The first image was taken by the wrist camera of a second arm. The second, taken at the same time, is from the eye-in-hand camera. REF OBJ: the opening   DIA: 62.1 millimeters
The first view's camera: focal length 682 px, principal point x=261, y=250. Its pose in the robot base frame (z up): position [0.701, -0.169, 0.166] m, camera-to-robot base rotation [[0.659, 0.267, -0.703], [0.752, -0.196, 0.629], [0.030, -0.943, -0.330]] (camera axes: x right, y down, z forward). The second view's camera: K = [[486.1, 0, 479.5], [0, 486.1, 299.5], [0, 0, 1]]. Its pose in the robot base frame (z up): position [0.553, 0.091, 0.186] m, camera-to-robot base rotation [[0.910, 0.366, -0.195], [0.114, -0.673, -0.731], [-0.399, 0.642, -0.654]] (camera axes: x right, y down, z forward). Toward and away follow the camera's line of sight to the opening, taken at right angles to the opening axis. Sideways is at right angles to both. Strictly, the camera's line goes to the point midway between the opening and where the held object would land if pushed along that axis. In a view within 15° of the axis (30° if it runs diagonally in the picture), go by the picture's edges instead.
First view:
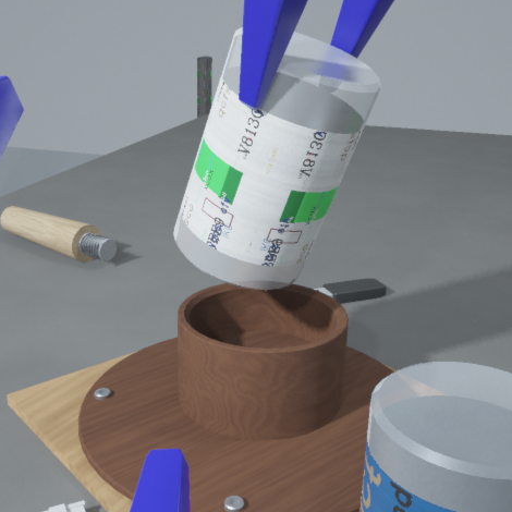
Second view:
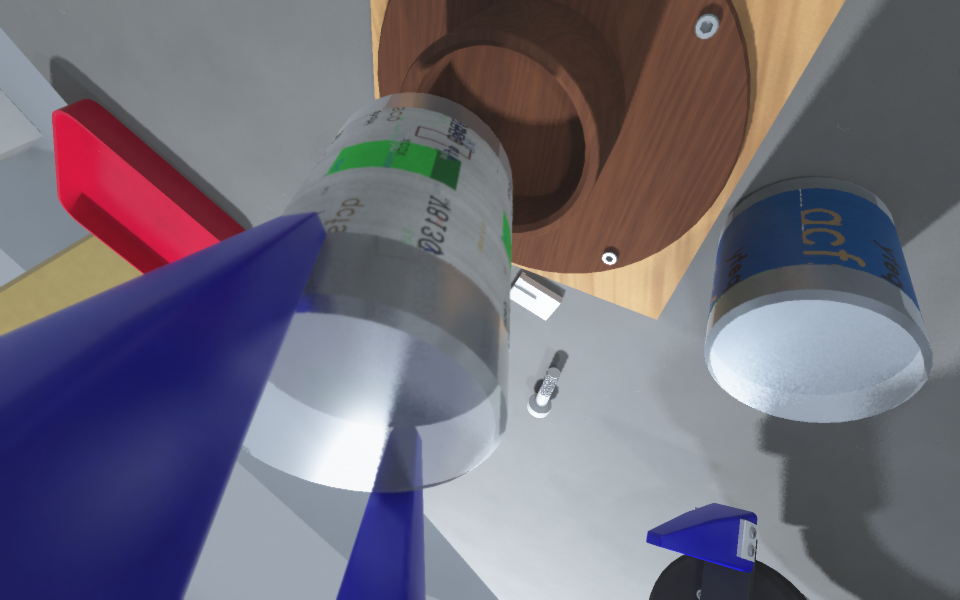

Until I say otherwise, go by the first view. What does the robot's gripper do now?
Tilt the gripped can's rear end 16.8 degrees left and 11.4 degrees to the far side, pivoting on its leading end. Shift the gripped can 11 mm right and 7 mm to the near side. Then slide it straight in.
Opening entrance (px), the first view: x=262, y=311
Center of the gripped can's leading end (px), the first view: x=237, y=251
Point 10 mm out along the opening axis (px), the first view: x=263, y=289
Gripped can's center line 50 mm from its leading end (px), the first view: x=276, y=145
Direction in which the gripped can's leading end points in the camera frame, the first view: [-0.32, 0.82, 0.48]
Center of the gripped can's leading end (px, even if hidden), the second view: x=422, y=182
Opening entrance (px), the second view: x=491, y=148
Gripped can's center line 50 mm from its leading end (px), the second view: x=390, y=286
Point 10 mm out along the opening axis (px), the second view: x=479, y=162
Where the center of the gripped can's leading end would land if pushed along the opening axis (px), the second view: x=456, y=148
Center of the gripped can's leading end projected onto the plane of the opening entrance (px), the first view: x=236, y=304
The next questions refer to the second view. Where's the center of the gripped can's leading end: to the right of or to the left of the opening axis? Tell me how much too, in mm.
Left, 8 mm
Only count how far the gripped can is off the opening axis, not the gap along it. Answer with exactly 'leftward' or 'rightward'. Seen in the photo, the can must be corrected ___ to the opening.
rightward
